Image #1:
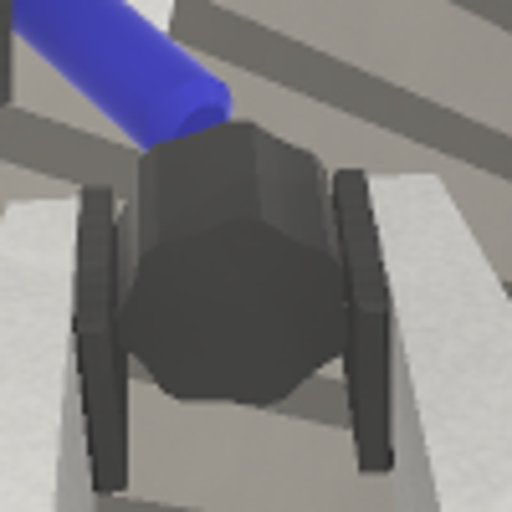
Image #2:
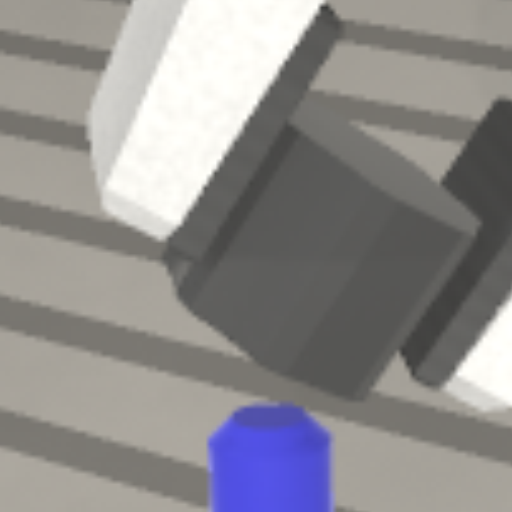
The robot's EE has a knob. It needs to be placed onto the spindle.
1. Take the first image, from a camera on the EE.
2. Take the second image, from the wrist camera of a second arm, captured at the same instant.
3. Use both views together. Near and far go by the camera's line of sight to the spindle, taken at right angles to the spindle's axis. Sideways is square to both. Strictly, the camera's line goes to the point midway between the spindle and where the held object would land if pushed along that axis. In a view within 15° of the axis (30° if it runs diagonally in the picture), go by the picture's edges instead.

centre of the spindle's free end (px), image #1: (201, 132)
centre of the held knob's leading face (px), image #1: (227, 211)
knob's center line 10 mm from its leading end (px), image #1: (233, 288)
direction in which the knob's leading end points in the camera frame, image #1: [-0.05, -0.50, 0.86]
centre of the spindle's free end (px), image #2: (269, 415)
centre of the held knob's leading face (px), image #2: (267, 328)
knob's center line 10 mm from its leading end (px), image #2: (347, 205)
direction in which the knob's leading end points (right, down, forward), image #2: [-0.53, 0.77, 0.34]
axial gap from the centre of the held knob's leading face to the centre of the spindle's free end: 4.6 mm
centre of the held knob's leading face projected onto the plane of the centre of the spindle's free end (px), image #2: (269, 393)
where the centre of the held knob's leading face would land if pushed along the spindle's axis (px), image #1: (193, 180)
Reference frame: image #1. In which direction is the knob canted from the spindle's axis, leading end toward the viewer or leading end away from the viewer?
away
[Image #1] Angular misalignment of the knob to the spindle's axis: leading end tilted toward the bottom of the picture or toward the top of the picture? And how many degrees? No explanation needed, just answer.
22° up
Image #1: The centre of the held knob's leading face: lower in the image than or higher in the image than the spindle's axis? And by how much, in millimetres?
3.2 mm lower
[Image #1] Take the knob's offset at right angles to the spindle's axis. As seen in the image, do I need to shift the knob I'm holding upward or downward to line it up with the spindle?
upward
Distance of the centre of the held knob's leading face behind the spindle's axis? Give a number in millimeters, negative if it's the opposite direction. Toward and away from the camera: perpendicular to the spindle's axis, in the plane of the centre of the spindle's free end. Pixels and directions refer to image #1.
3.2
